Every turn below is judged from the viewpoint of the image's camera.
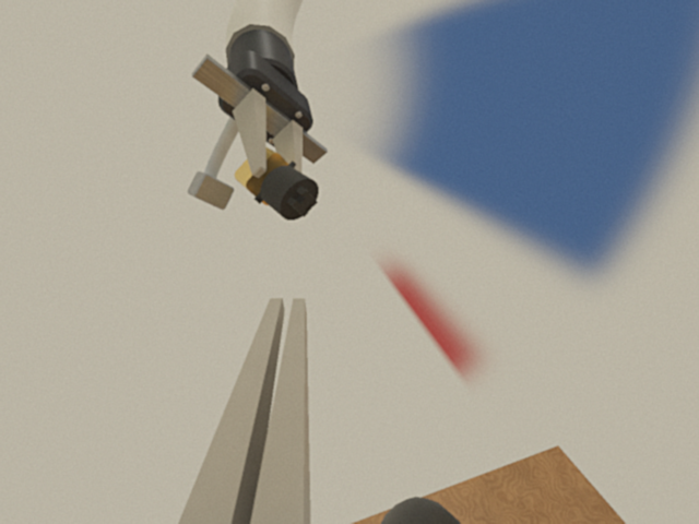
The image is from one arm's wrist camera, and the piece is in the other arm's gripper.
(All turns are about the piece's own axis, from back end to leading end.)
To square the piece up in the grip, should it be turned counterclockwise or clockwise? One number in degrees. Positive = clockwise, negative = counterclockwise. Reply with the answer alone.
-12
